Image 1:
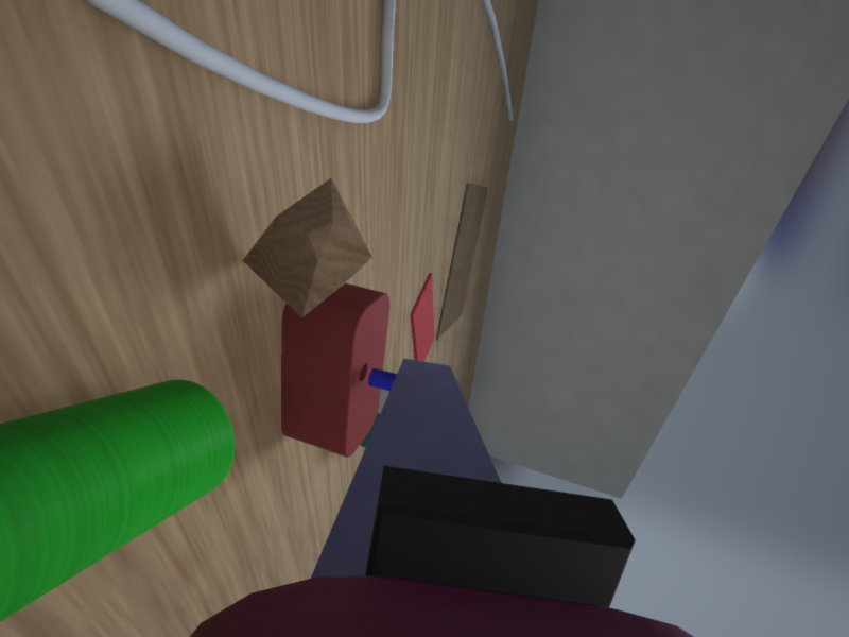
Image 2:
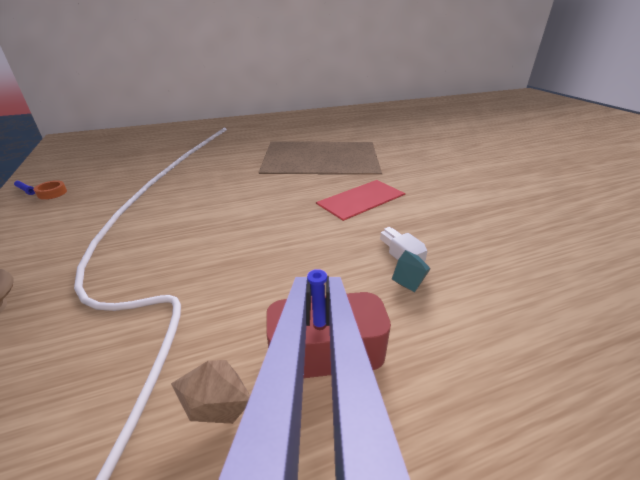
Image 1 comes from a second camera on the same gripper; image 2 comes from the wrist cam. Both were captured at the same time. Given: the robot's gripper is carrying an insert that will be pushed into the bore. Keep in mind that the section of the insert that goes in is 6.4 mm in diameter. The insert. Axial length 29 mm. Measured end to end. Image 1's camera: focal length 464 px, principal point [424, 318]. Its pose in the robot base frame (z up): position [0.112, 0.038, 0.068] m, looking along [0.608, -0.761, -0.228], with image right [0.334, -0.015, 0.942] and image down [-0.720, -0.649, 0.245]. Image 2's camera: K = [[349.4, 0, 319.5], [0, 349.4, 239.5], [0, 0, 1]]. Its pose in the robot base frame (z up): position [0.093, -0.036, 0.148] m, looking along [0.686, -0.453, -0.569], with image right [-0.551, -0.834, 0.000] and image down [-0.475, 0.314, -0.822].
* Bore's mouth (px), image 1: [363, 372]
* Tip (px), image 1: [371, 377]
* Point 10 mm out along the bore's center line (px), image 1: [389, 380]
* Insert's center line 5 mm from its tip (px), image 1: [385, 380]
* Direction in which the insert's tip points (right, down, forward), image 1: [-0.95, -0.21, 0.23]
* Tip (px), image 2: [319, 321]
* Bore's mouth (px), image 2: [319, 324]
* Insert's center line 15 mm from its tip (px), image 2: [318, 299]
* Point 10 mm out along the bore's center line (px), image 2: [319, 310]
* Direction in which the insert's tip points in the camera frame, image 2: [0.04, 0.83, 0.56]
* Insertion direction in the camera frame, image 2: [0.00, 0.82, 0.57]
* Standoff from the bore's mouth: 4 mm
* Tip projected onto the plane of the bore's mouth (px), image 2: [319, 327]
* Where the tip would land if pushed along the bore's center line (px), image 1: [361, 373]
